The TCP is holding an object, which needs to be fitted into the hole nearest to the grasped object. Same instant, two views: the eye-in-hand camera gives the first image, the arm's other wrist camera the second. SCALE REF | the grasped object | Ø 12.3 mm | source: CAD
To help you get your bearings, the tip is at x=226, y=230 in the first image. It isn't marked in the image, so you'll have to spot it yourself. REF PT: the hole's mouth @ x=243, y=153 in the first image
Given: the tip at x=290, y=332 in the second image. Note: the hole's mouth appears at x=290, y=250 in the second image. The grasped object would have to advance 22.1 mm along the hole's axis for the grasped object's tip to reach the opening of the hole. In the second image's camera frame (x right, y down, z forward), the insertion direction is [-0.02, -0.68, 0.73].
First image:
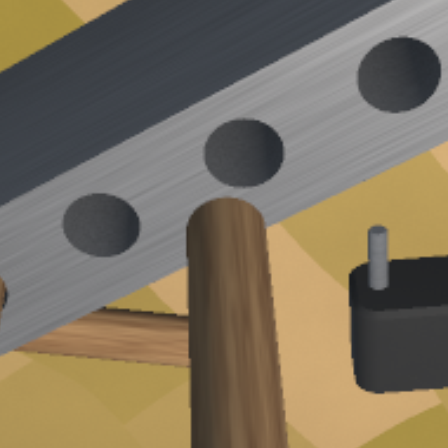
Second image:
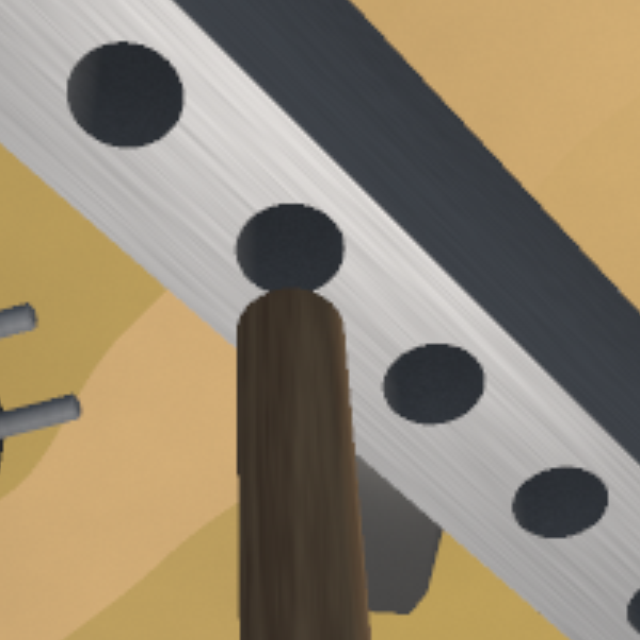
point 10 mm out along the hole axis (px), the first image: x=245, y=187
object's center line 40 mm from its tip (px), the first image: x=237, y=408
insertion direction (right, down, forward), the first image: [-0.03, -0.67, 0.74]
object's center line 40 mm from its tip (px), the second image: x=302, y=581
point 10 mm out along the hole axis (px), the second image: x=292, y=296
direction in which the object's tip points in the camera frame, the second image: [-0.03, -0.69, 0.72]
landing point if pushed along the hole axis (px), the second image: x=286, y=226
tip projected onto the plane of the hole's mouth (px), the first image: x=223, y=152
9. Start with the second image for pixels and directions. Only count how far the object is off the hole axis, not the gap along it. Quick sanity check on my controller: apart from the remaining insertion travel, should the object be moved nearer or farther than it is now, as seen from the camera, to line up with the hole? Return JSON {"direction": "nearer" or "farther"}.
{"direction": "farther"}
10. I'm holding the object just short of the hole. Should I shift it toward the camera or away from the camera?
I should shift it away from the camera.
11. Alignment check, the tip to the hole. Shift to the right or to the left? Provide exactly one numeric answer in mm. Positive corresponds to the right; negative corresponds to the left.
+0.4
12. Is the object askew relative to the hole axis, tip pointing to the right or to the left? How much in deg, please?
left, 0.5°
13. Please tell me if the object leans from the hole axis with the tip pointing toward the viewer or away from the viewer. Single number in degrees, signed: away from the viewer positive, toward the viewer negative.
-0.9
